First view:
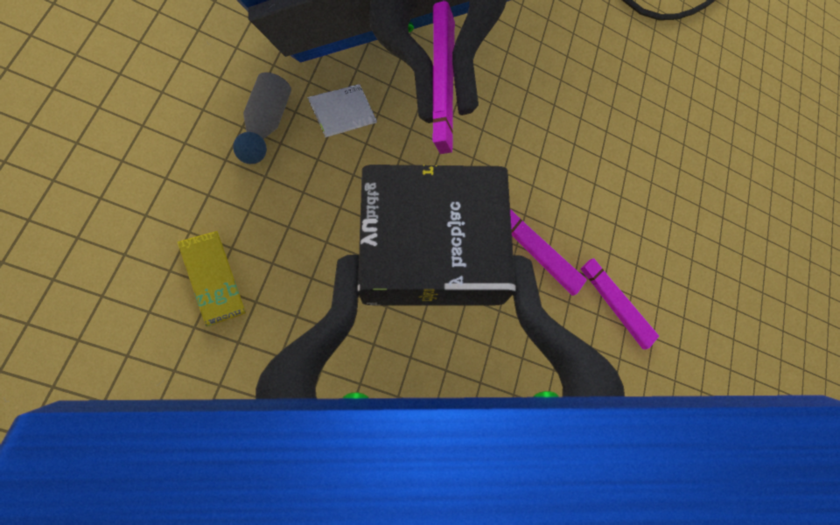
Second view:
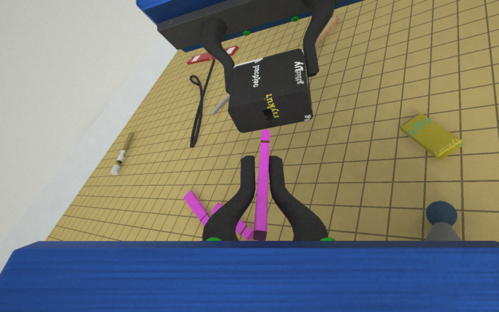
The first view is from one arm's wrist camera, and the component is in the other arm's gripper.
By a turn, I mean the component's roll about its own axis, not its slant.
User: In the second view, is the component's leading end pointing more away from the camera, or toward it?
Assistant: away

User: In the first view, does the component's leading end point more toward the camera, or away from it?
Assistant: toward
